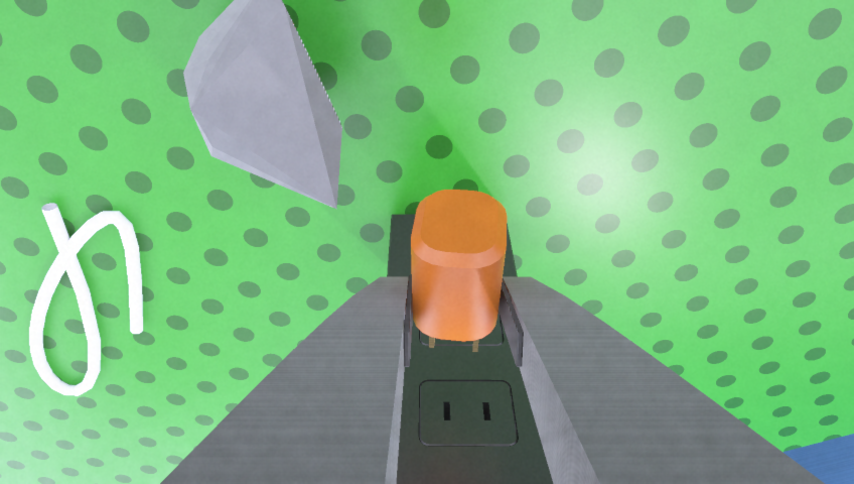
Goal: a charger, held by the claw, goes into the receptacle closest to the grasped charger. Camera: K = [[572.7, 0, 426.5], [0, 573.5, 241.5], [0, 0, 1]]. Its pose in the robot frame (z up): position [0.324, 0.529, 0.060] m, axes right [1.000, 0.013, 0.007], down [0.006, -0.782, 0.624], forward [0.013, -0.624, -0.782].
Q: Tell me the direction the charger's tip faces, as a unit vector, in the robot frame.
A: [0.01, -1.00, -0.06]
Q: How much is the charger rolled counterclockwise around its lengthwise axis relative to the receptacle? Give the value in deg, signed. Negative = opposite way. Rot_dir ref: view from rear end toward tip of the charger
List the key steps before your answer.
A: Across its tip, its midline runs from [430, 339] to [478, 344]
Matched to the receptacle, that would run from [429, 342] to [478, 341]
So it's rolled about 7° clockwise
Answer: -7
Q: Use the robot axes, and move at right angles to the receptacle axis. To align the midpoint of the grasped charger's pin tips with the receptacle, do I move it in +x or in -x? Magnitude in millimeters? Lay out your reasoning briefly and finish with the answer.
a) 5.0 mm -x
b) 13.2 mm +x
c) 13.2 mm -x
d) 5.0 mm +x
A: Move right ≈ 5.5 mm, along [0.99, 0.00, 0.12]
Move away from the camera ≈ -3.6 mm, along [0.12, 0.00, -0.99]
x: 5.5 × 0.99 + -3.6 × 0.12 = 5.0 mm
Answer: d
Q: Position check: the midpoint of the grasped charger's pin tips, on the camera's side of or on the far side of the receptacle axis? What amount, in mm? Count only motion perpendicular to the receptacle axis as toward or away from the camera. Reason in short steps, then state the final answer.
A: Tip at [454, 341], receptacle at [466, 411]
Gap along the axis ≈ 28.1 mm
Pushed straight in, it lands at [450, 400]
Its miss has a component of 9.4 px away from the camera
Scale that way ≈ 2.62 px/mm
Offset = 9.4 / 2.62 = 3.6 mm
Answer: 3.6 mm to the far side
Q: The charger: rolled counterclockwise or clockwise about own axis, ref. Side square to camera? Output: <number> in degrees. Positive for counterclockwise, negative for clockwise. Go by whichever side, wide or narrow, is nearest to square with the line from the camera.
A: -2
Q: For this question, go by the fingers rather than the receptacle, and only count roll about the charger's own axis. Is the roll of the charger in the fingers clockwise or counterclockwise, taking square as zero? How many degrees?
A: 7° clockwise
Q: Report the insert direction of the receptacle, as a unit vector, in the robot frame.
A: [0.00, -1.00, 0.00]
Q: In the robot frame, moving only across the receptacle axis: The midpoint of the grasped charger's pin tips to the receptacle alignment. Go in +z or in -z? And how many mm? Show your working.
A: Move right ≈ 5.5 mm, along [0.99, 0.00, 0.12]
Move away from the camera ≈ -3.6 mm, along [0.12, 0.00, -0.99]
z: 5.5 × 0.12 + -3.6 × -0.99 = 4.2 mm
Answer: 4.2 mm +z
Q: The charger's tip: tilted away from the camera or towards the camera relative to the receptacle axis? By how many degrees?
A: 4° away
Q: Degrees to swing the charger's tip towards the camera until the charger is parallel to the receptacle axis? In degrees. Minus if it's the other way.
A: 4
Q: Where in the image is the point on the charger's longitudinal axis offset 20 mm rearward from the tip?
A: [456, 295]
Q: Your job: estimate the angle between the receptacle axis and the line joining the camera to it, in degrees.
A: 35
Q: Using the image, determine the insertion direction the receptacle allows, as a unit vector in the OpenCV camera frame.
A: [-0.01, 0.78, 0.62]
